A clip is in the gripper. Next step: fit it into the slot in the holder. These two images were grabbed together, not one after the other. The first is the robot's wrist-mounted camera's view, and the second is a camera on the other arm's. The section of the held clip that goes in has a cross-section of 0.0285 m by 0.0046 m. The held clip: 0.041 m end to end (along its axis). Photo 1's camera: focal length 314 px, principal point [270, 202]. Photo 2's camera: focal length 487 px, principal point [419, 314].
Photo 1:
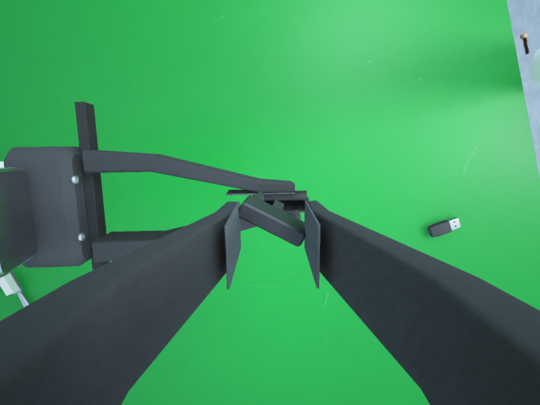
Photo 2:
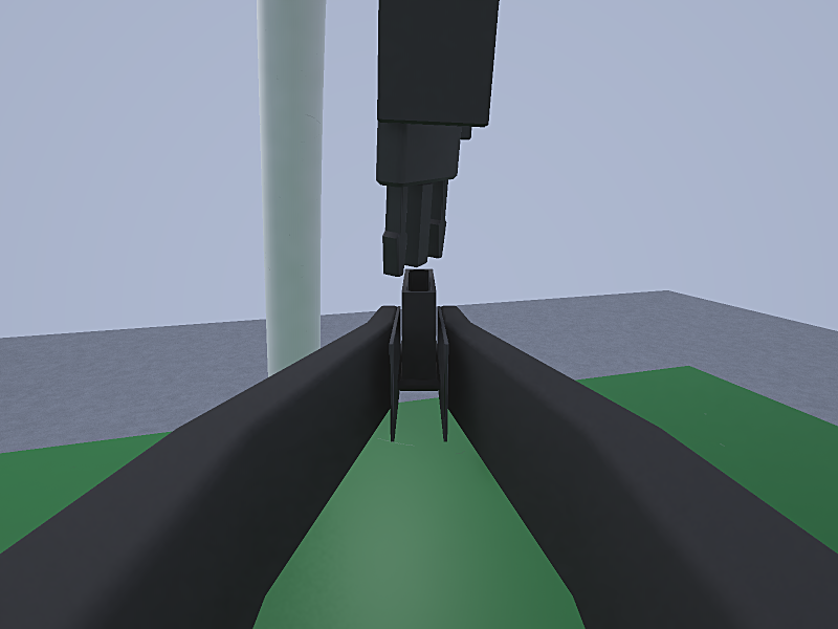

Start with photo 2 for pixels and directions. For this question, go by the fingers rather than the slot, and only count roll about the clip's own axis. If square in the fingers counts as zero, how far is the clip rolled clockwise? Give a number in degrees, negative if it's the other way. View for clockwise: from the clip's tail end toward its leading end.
+27.1

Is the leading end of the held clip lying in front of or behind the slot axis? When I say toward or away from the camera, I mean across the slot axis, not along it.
in front

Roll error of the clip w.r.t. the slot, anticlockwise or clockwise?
clockwise

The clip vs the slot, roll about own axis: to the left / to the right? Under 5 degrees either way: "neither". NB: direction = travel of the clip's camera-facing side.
left

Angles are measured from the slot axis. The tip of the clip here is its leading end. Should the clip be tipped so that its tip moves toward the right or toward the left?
Its tip should move toward the right.

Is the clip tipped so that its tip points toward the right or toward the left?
Its tip points toward the left.

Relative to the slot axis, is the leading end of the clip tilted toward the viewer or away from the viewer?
away

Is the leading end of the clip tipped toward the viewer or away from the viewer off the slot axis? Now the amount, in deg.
away, 6.0 degrees
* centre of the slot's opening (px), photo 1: [281, 205]
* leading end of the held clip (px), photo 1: [278, 204]
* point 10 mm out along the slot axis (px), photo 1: [281, 208]
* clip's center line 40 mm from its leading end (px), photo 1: [271, 224]
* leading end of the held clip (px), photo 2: [414, 264]
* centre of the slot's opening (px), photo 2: [418, 279]
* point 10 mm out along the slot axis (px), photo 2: [418, 242]
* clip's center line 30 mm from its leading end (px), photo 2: [422, 146]
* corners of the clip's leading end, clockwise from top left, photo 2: [382, 273], [428, 254], [442, 256], [398, 277]
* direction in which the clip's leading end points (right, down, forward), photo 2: [-0.06, 0.93, 0.36]
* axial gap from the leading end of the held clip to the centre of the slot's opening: 4 mm
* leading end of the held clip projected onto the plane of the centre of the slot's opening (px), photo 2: [414, 280]
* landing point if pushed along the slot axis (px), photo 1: [277, 203]
